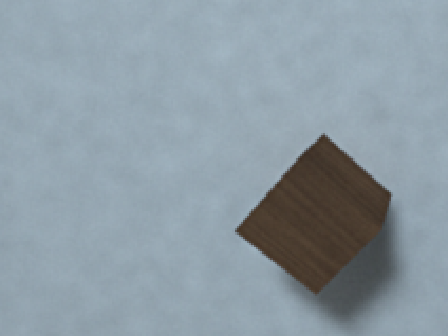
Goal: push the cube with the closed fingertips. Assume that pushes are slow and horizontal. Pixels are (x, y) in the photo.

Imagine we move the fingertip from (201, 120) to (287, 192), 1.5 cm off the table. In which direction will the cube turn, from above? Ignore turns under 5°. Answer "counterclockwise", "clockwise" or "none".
none
